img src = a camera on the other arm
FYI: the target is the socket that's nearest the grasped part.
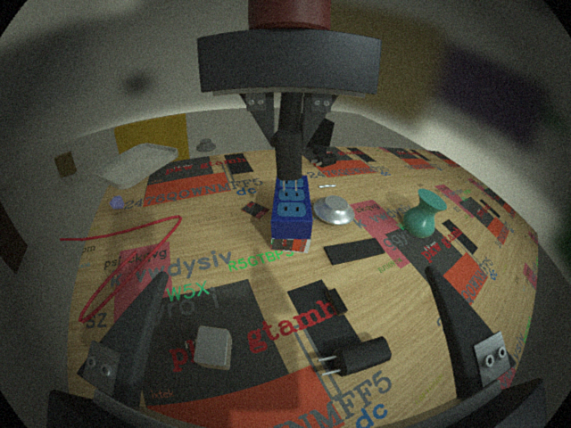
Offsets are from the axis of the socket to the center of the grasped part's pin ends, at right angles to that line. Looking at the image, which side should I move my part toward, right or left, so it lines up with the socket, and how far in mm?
Right, 2.0 mm
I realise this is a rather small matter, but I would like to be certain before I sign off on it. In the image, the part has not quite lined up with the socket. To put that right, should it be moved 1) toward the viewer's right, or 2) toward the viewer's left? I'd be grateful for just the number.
1
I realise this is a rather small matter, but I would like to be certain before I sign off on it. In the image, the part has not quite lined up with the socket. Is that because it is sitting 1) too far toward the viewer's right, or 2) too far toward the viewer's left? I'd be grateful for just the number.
2
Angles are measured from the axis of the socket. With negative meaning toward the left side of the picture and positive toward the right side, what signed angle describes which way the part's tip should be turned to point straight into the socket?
-3°
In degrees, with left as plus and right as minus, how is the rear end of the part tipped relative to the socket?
+3°
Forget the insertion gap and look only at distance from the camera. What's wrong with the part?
Too far from the camera.
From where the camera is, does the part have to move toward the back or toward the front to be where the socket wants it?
front
